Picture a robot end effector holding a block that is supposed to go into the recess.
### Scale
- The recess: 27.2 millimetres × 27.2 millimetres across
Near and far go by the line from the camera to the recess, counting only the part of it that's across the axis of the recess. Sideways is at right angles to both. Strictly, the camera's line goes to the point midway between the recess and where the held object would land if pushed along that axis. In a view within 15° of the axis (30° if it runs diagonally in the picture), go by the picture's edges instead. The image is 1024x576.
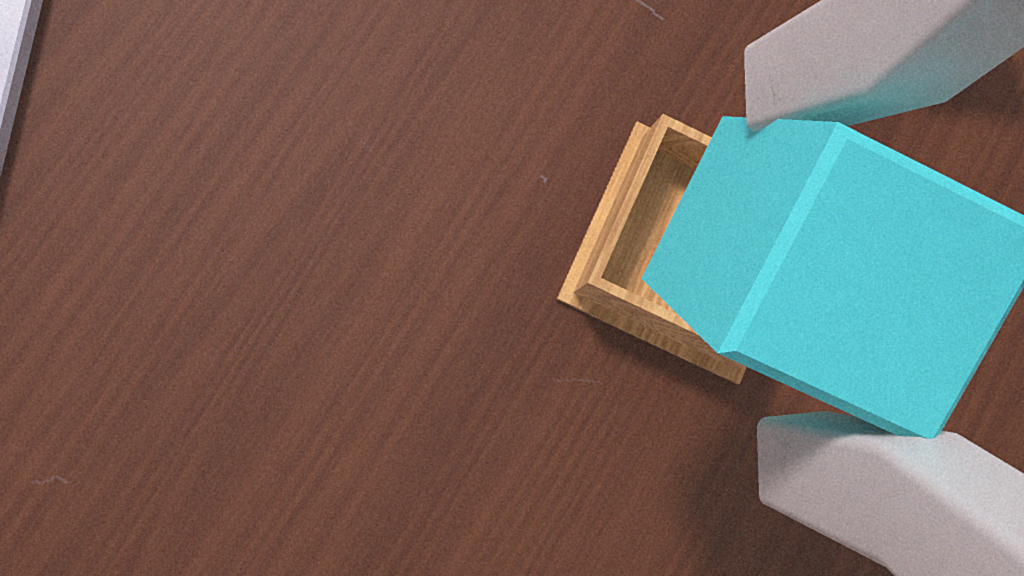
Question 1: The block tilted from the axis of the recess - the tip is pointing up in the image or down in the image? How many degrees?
Up, 15°
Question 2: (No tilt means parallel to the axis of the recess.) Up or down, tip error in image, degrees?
Up 15°
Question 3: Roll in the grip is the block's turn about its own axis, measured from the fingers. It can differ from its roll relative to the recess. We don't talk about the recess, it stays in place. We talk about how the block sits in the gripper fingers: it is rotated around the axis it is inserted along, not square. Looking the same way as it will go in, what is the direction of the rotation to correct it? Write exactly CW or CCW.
CCW
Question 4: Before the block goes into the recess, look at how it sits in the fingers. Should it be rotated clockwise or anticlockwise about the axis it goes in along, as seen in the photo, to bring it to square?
It should be rotated anticlockwise.
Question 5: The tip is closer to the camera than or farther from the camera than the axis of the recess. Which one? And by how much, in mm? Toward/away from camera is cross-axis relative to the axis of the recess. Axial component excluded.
Closer, 7.2 mm
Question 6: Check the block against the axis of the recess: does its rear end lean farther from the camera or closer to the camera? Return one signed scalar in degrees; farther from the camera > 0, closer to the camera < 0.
-12
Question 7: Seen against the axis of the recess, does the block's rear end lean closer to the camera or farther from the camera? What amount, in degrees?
Closer, 12°
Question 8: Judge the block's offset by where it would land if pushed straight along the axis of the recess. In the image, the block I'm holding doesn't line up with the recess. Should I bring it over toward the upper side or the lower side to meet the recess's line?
upper
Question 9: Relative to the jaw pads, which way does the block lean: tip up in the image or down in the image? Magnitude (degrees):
Up, 11°
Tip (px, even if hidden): (756, 234)
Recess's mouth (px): (711, 237)
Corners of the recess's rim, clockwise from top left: (667, 126), (817, 199), (756, 351), (600, 277)
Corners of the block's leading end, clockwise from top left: (723, 127), (863, 196), (788, 337), (650, 273)
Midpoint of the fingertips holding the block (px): (790, 273)
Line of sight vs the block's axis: 19°
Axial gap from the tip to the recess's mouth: 31.8 mm
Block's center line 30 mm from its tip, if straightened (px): (878, 174)
